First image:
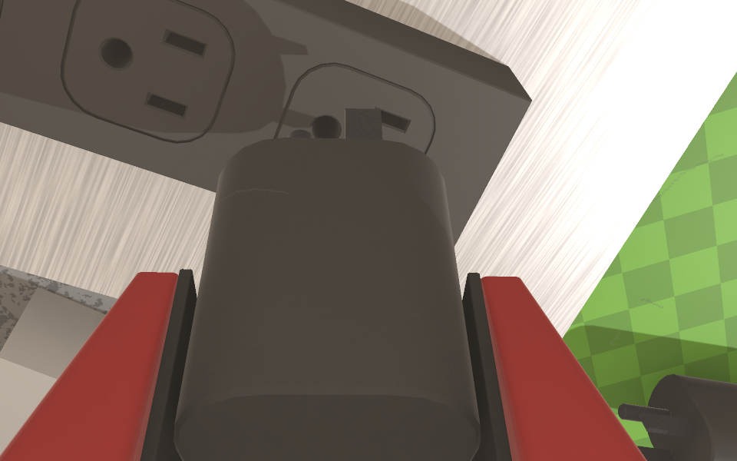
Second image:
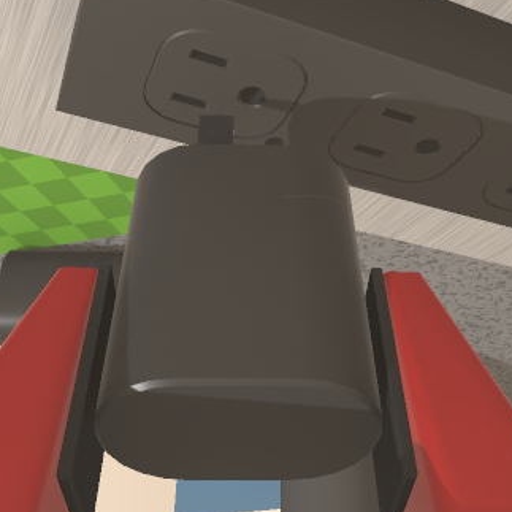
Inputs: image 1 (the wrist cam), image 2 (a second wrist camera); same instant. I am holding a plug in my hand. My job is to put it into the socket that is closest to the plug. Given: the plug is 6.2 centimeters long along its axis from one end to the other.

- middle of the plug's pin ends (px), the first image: (333, 139)
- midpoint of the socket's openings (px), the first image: (353, 139)
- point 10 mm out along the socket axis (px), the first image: (355, 160)
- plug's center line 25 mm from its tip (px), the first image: (331, 235)
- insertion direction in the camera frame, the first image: [-0.05, -0.49, 0.87]
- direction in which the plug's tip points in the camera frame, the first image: [-0.02, -0.70, 0.72]
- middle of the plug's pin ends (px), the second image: (244, 144)
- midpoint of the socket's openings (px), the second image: (224, 89)
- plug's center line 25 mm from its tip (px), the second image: (242, 235)
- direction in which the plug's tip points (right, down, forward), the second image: [-0.02, -0.70, 0.72]
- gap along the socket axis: 10 mm
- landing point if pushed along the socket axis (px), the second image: (245, 104)
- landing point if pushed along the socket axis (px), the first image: (332, 118)
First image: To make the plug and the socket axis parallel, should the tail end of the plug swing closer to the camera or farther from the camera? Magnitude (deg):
15° closer
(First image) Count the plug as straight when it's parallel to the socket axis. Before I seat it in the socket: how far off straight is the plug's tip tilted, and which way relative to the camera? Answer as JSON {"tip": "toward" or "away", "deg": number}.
{"tip": "toward", "deg": 15}
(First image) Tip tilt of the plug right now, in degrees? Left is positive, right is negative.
-2°
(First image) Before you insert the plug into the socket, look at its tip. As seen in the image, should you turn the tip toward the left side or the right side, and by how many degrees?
The left side, 2 degrees
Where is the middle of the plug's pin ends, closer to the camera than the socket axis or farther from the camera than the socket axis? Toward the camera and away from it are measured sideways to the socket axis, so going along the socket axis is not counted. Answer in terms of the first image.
closer
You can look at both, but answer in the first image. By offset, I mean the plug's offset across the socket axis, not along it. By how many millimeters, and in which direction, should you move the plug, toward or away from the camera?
5 mm away from the camera
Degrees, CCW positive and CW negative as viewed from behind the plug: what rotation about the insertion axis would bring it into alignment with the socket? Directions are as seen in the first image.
-20°
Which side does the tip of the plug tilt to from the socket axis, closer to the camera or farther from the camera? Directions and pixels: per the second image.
farther
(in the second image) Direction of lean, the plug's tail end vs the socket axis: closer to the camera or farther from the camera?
closer
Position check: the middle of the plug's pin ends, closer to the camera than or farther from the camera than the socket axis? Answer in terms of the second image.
farther
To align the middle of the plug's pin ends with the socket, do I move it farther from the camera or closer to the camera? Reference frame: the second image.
closer
